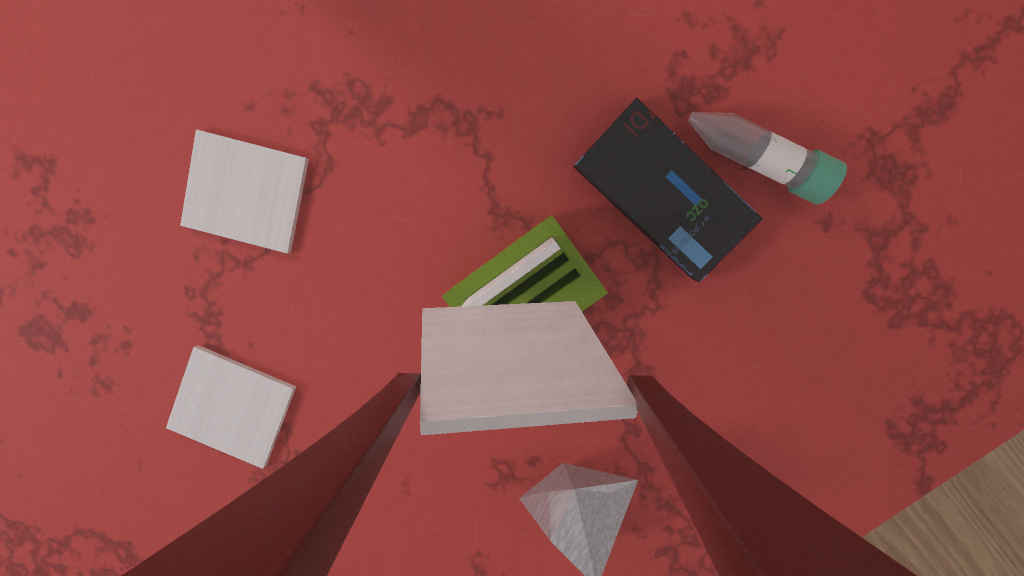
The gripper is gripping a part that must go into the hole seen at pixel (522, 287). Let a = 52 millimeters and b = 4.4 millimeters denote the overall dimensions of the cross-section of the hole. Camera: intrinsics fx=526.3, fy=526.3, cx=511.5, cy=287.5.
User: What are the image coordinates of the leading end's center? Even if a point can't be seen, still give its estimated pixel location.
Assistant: [500, 309]

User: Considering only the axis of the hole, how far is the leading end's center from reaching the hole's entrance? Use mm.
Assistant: Hard to tell from nearly end-on: roughly 65 to 91 mm. A side view would settle it.

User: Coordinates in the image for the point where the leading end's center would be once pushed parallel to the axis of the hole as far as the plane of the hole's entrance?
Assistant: [510, 280]

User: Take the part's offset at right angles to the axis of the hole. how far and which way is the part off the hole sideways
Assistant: 5.9 mm left

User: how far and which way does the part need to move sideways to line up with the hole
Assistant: 5.9 mm right

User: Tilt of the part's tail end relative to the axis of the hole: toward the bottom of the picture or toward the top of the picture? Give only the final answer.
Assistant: Down

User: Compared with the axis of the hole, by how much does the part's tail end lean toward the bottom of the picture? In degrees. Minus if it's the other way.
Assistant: 15

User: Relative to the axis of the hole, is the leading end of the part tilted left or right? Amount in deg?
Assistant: 11° left

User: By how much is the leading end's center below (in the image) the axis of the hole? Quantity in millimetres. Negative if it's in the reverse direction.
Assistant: -3.3

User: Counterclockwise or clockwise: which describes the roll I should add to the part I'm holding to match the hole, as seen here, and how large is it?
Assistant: Counterclockwise, 36°.

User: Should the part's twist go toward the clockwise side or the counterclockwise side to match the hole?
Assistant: counterclockwise
